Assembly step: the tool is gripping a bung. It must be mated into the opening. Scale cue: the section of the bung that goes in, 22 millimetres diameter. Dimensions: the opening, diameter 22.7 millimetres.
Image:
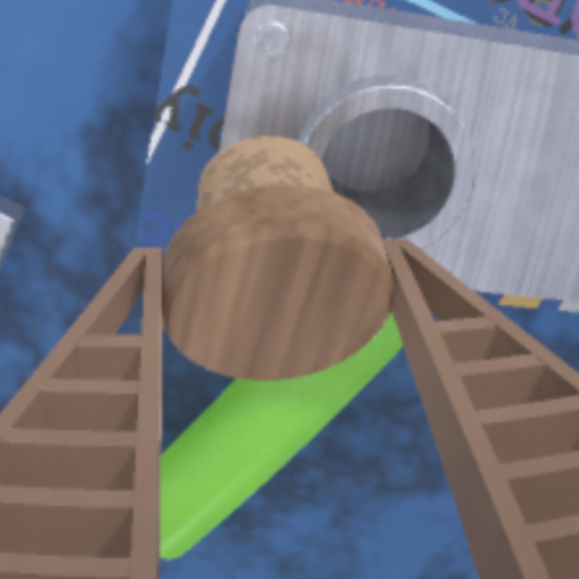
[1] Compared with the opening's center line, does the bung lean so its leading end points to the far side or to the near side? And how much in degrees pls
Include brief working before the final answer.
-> If it were straight, the bung would be seen about 18° from end-on
It's seen about 41° from end-on
Its rear end leans 41 - 18 = 23° to the far side, so its leading end points to the near side
=> Near side, 23°
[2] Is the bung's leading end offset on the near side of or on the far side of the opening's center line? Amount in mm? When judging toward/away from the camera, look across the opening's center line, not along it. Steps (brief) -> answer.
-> Leading end at (263, 187), opening at (387, 175)
Gap along the axis ≈ 8.0 mm
Pushed straight in, it lands at (264, 172)
Its miss has a component of 25.3 px to the near side
Scale that way ≈ 5.8 px/mm
Offset = 25.3 / 5.8 = 4.4 mm
=> Near side, 4.4 mm
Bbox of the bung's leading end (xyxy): [198, 136, 326, 233]
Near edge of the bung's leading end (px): (252, 137)
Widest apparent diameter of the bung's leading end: 129 px
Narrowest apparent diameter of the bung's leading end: 96 px
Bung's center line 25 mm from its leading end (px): (279, 308)
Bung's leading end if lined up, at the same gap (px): (393, 190)
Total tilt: 23°
